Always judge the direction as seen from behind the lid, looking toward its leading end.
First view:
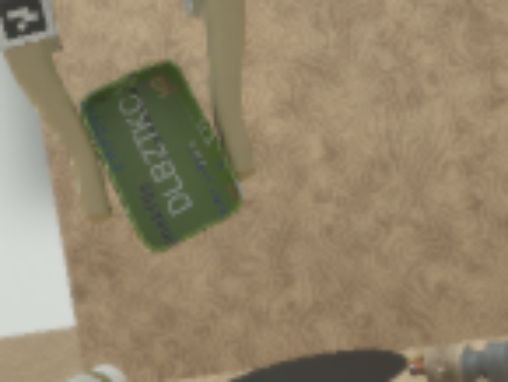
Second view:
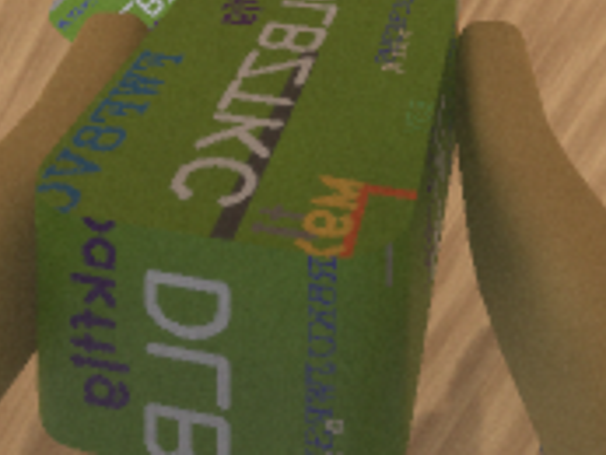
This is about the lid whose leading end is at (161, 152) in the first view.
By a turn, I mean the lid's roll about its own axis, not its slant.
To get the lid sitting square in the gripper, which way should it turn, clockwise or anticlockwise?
Anticlockwise
